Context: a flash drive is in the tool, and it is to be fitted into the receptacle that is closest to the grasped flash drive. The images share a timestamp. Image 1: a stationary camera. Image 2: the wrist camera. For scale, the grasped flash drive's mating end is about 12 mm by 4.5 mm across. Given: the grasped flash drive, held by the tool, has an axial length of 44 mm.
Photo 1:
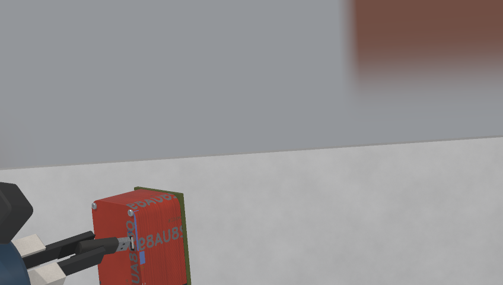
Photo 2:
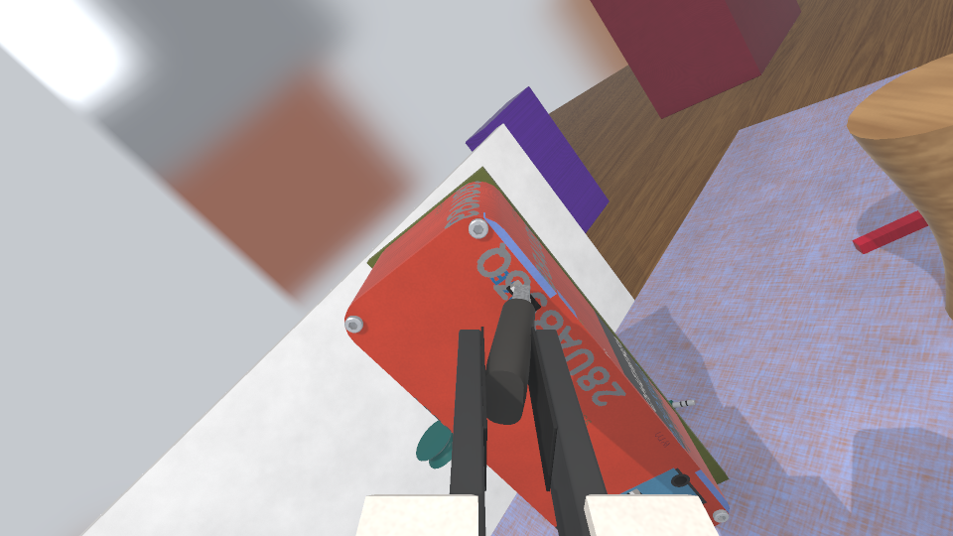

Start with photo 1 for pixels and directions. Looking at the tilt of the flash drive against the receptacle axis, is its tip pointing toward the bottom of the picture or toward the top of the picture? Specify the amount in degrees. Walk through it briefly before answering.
Tip at x=127, y=243
30 mm back along its center line: x=95, y=247
If it were straight, that would be at x=97, y=253
The difference has a component of 5.9 px toward the top of the picture
At about 1.26 px/mm, that's 5.9 / 1.26 = 4.7 mm
Its back end leans asin(4.7 / 30) = 9° that way, so its tip points toward the bottom of the picture
Final answer: down, 9°
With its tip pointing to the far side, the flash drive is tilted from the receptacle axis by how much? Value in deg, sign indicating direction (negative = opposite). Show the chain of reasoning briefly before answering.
If it were straight, the flash drive would be seen about 56° from end-on
It's seen about 60° from end-on
Its back end leans 60 - 56 = 4° to the far side, so its tip points to the near side
Final answer: -4
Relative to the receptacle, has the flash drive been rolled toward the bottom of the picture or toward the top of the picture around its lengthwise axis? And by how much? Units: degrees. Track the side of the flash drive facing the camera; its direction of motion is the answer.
down, 39°
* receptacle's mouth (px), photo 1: x=131, y=243
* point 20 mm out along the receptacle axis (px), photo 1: x=112, y=249
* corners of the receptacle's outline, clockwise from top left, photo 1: x=129, y=235, x=133, y=236, x=134, y=251, x=130, y=250
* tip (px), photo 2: x=522, y=302
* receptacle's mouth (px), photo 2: x=523, y=297
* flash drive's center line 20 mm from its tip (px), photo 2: x=515, y=336
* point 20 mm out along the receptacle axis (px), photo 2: x=530, y=332
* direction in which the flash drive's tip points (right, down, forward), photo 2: [0.19, -0.38, 0.90]
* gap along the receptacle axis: 3.7 mm
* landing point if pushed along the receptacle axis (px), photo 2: x=521, y=296
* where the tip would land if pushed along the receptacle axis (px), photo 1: x=131, y=242
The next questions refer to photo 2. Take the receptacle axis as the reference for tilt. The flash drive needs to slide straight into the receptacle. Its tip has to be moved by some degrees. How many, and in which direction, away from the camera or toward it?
3 degrees, toward the camera.
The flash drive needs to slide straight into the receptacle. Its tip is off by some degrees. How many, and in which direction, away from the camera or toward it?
3 degrees, away from the camera.
